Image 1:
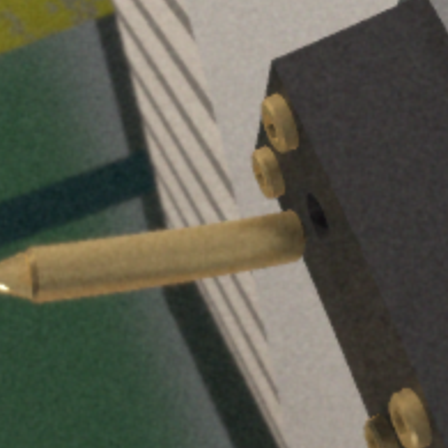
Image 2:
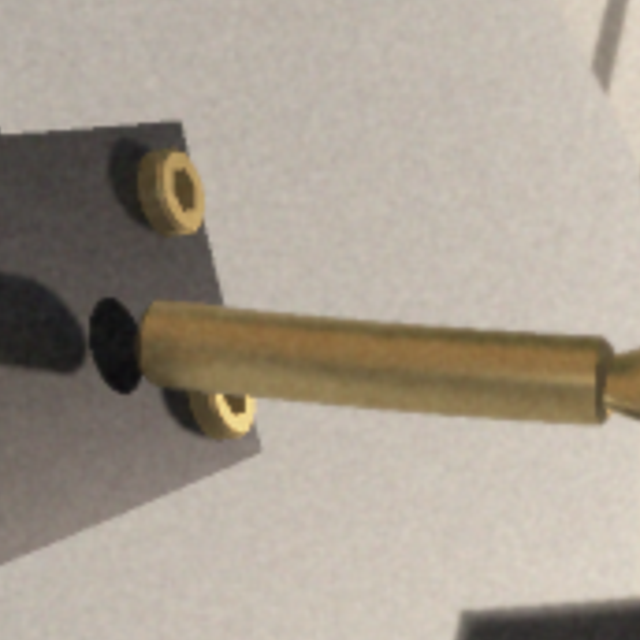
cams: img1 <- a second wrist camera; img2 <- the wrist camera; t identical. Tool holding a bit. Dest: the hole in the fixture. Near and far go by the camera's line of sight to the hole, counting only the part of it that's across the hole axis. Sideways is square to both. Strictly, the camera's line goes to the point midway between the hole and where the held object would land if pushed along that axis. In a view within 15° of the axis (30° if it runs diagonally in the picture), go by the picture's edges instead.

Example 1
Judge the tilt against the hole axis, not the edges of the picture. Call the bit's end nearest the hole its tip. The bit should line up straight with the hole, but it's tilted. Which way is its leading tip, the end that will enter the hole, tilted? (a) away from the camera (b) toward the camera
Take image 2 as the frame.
b

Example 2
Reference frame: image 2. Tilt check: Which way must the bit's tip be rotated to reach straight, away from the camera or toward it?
The tip must be rotated 10° away from the camera.

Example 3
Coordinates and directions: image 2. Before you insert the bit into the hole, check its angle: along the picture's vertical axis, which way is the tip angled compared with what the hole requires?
Up

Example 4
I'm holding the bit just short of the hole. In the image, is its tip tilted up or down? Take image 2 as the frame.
Up

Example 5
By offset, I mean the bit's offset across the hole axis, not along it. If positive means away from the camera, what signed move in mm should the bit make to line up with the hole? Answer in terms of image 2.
+0.6 mm

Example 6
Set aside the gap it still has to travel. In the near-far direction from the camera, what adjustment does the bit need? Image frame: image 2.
Move it farther from the camera.

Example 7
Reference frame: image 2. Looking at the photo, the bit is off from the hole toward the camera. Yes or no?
Yes
